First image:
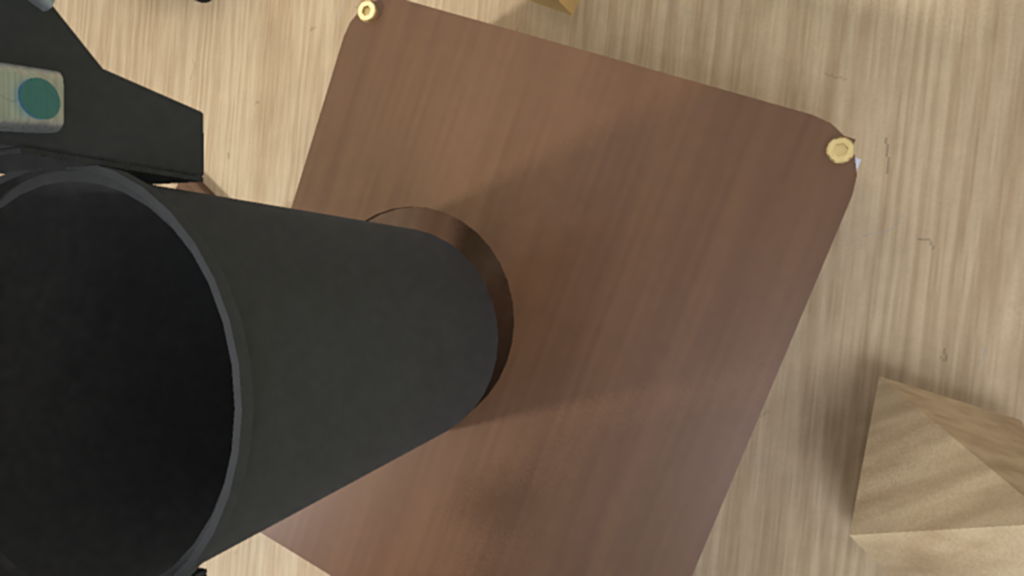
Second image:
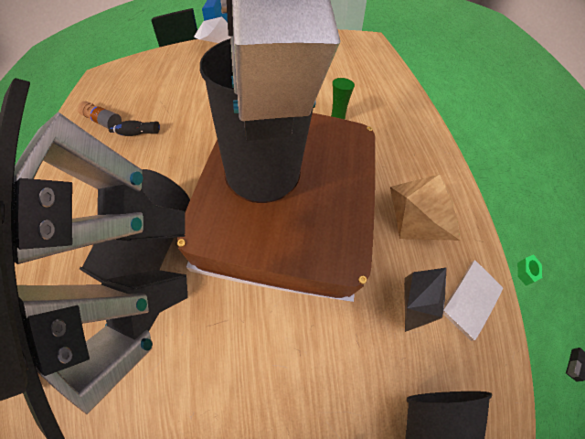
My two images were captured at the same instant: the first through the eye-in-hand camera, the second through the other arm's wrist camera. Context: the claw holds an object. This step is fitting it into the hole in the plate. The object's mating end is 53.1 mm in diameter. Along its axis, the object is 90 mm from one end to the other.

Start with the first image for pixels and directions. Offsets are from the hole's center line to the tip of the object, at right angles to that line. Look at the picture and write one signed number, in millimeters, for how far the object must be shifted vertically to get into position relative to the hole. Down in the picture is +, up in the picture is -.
-3.8 mm
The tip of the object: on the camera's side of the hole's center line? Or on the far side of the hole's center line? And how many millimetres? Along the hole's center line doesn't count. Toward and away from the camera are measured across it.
Far side, 0.8 mm
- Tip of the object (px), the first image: [398, 335]
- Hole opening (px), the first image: [409, 318]
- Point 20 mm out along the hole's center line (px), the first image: [367, 323]
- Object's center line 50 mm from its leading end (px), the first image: [263, 357]
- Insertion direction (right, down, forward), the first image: [0.35, -0.02, 0.94]
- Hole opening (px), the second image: [262, 170]
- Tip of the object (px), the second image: [262, 169]
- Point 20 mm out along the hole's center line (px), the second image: [262, 152]
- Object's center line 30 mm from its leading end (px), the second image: [262, 141]
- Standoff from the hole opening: 5.4 mm
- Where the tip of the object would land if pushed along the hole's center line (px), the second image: [262, 174]
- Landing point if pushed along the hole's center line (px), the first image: [408, 333]
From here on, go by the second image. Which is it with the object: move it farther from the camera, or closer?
Move it farther from the camera, 3.9 mm.
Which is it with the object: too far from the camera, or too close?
Too close to the camera, 3.9 mm.
